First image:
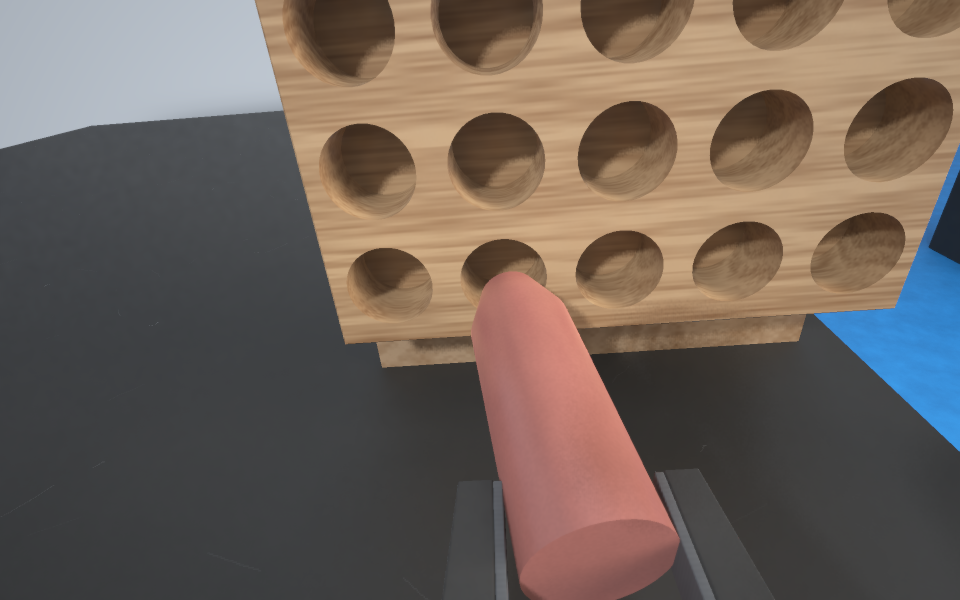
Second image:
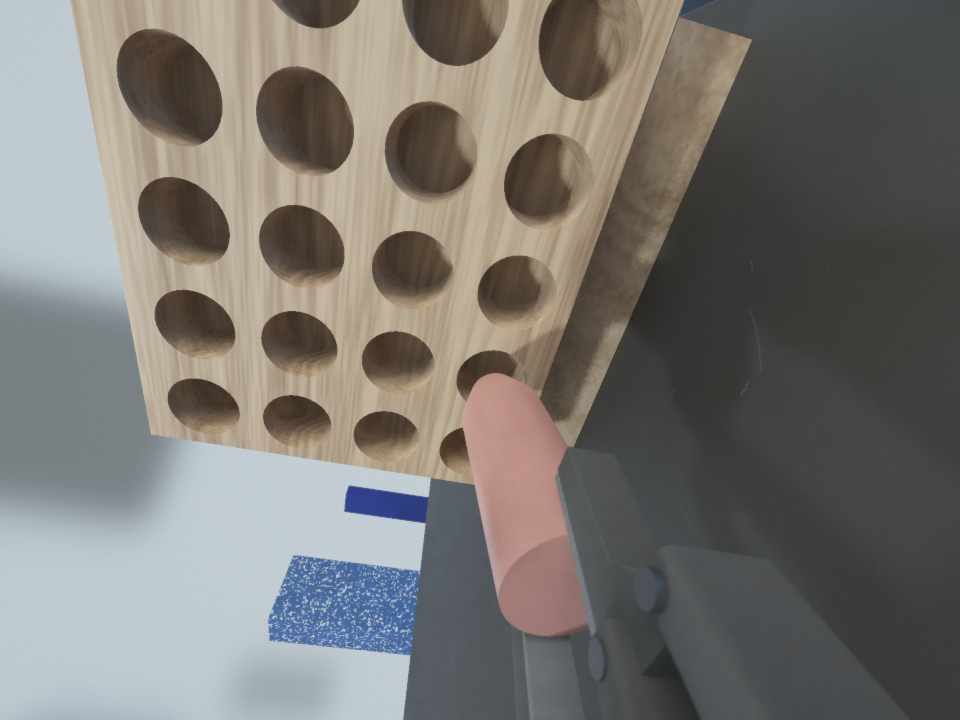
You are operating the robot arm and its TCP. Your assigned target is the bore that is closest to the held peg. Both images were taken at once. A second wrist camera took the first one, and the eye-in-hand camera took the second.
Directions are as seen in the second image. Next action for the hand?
Swing the held peg's tail end 7.6 degrees left and 5.6 degrees to the far side, pivoting on its tip. Move the held peg 0.001 m to the far side. Then guide it straight in.
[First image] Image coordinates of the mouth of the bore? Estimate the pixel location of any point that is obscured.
(503, 279)
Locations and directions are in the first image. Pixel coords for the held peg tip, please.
(509, 296)
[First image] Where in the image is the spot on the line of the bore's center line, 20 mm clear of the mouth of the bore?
(506, 310)
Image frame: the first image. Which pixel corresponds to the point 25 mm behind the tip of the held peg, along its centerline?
(526, 347)
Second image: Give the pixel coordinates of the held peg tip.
(494, 394)
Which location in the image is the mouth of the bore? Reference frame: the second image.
(491, 381)
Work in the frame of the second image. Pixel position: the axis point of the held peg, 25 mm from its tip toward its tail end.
(507, 429)
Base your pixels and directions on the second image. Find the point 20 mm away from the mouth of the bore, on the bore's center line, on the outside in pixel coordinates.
(494, 410)
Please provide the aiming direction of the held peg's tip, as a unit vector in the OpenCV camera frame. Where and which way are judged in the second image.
[-0.13, -0.38, 0.91]
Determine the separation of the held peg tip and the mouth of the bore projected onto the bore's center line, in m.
0.012 m
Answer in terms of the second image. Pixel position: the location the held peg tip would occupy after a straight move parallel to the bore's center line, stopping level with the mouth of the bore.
(492, 378)
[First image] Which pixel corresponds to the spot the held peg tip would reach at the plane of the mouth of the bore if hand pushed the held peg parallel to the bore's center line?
(507, 279)
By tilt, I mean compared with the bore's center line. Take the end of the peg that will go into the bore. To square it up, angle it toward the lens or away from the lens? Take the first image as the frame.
Away from the lens
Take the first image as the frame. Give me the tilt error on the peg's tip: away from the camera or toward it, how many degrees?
Toward the camera, 5.7°
